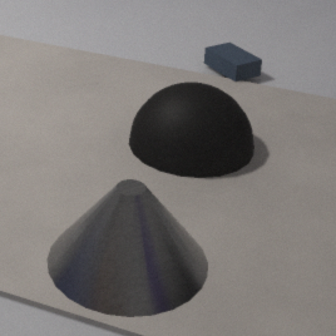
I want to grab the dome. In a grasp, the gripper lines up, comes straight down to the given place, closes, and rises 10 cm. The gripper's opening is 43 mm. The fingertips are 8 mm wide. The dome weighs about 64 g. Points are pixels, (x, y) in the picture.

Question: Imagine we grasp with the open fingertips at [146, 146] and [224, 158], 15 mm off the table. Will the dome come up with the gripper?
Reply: No.
